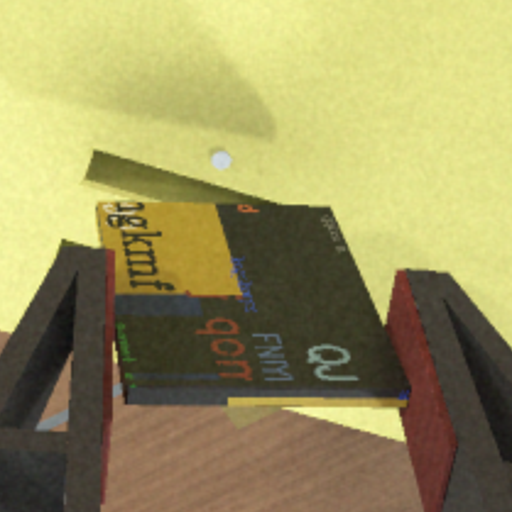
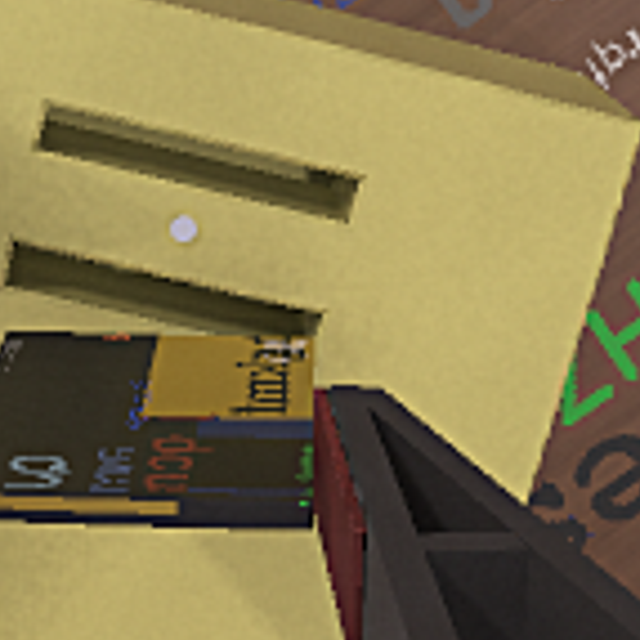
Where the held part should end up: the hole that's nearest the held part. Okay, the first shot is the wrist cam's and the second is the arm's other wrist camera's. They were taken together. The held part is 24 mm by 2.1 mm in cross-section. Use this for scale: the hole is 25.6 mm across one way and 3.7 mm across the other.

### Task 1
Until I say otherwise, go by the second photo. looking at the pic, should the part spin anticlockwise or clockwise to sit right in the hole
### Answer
clockwise
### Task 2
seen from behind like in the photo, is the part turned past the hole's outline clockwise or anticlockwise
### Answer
anticlockwise
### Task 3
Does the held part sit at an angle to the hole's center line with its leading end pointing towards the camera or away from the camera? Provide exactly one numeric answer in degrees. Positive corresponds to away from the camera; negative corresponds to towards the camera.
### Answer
-0.6
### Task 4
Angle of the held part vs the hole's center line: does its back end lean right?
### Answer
No
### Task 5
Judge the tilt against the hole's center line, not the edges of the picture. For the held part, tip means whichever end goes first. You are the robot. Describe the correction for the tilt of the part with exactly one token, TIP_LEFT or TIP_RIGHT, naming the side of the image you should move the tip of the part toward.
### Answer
TIP_LEFT
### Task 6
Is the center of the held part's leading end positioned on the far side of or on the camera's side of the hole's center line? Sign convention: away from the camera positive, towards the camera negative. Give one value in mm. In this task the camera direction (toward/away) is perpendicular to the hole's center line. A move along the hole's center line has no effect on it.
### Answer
2
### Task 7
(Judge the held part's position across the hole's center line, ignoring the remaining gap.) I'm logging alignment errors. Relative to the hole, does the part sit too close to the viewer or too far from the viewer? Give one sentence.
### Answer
It sits too far from the viewer.
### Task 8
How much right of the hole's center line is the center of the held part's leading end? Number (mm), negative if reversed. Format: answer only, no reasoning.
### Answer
-1
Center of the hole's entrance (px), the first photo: (204, 200)
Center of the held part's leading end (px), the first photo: (212, 211)
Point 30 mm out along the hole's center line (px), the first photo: (218, 366)
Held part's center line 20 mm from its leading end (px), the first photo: (245, 318)
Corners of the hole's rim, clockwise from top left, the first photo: (94, 151), (323, 218), (310, 247), (83, 181)
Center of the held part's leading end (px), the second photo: (160, 346)
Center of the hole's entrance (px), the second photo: (164, 301)
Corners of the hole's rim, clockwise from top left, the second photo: (14, 243), (323, 315), (311, 358), (3, 287)
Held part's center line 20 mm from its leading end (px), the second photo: (138, 441)
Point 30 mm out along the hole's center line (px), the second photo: (175, 433)
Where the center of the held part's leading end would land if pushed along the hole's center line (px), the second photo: (158, 324)
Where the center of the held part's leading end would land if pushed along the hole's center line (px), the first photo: (210, 184)
